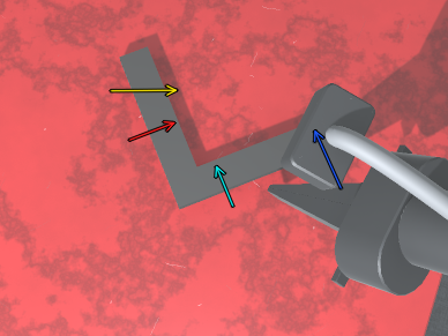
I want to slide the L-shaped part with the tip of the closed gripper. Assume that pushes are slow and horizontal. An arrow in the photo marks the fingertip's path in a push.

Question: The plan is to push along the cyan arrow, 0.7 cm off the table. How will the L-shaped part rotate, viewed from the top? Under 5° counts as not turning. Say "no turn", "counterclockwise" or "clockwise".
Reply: no turn
